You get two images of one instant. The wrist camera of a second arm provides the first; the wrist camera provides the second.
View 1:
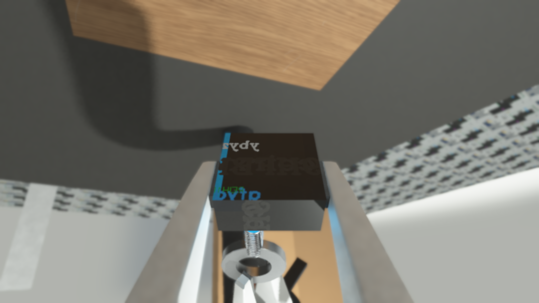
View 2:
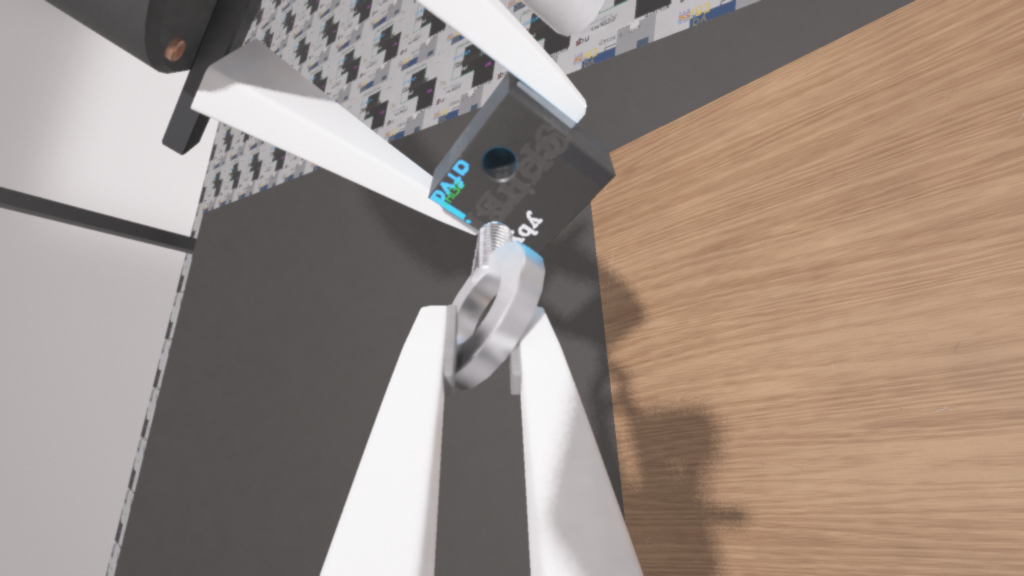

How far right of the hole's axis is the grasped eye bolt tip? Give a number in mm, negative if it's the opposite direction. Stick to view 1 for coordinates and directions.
-8.0
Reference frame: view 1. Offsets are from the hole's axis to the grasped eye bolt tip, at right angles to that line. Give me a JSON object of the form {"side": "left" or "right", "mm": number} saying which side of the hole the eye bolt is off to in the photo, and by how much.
{"side": "left", "mm": 8.0}
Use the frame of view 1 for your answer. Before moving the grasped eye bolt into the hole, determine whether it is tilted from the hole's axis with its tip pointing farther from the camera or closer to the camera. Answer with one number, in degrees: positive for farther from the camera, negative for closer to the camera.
+2.1
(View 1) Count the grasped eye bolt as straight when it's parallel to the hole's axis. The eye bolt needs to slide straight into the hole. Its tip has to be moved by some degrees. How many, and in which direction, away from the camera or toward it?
2.1 degrees, toward the camera.
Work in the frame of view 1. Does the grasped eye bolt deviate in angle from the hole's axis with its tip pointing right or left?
right
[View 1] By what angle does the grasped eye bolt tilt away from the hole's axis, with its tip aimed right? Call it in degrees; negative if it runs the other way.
+1.7
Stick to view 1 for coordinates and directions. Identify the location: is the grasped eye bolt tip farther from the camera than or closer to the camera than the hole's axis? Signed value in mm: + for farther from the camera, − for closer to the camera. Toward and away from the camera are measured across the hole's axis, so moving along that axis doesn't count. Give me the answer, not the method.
+5.7
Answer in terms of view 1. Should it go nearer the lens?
Yes
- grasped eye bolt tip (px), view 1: (253, 225)
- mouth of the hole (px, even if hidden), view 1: (274, 210)
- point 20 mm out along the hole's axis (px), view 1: (273, 241)
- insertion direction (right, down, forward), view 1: [0.00, -0.76, -0.64]
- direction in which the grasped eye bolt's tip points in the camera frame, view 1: [0.03, -0.79, -0.61]
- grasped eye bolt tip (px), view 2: (495, 235)
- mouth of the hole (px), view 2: (499, 164)
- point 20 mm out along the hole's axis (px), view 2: (497, 205)
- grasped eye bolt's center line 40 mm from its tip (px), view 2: (478, 360)
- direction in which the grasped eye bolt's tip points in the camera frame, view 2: [0.05, -0.62, 0.78]
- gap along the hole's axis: 16.7 mm
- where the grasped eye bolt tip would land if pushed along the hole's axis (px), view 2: (497, 200)
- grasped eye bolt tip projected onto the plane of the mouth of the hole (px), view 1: (252, 198)
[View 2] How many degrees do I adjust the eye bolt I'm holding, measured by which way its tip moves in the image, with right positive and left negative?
-2.7°
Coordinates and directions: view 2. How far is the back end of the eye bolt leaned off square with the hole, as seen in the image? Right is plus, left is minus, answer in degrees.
-2.7°
